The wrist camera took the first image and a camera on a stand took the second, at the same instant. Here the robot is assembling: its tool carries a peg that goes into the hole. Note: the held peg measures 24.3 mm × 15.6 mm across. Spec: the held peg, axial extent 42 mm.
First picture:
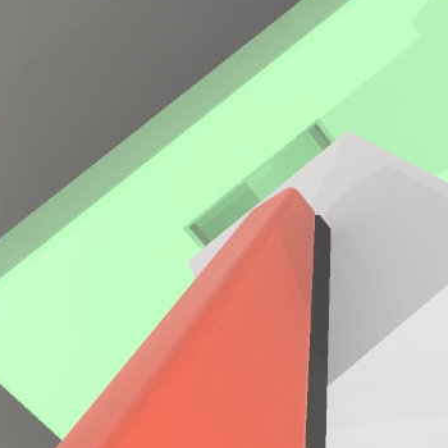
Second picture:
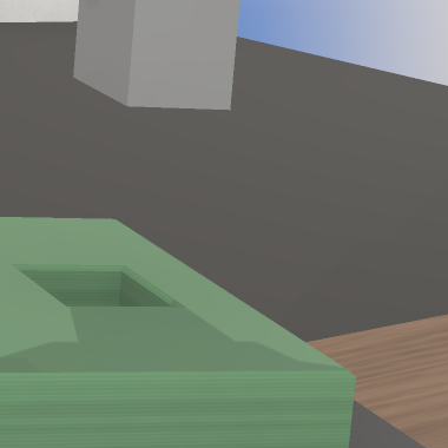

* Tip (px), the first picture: [306, 242]
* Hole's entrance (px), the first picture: [286, 215]
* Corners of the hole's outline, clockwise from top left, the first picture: [189, 228], [318, 124], [376, 203], [255, 303]
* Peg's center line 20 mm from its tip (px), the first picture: [359, 299]
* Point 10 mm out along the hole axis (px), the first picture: [302, 232]
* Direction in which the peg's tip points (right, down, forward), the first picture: [-0.30, -0.24, 0.92]
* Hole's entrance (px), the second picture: [96, 285]
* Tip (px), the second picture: [150, 93]
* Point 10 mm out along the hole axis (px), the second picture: [102, 218]
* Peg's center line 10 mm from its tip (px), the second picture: [156, 25]
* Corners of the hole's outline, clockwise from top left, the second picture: [16, 265], [121, 266], [179, 305], [69, 305]
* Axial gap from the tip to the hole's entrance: 28.7 mm
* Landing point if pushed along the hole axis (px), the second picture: [134, 284]
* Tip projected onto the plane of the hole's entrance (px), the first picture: [258, 189]

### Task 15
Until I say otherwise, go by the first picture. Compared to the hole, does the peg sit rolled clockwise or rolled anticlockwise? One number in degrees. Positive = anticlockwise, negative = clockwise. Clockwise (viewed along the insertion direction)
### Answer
0

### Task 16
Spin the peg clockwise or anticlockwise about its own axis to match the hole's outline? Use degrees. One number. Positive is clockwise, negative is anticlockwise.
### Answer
0

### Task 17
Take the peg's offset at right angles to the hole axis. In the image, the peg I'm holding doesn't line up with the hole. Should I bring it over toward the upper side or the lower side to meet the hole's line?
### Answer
lower

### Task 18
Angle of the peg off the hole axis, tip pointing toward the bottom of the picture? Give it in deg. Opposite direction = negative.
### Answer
0

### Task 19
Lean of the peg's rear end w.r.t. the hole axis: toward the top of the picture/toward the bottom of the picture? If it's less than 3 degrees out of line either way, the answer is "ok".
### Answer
ok

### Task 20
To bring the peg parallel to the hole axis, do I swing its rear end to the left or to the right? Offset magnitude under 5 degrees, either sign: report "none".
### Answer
none

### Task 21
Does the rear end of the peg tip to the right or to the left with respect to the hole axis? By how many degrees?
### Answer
0 degrees

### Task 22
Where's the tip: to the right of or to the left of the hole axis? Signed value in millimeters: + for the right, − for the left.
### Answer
-4.3

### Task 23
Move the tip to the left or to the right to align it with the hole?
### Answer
Right
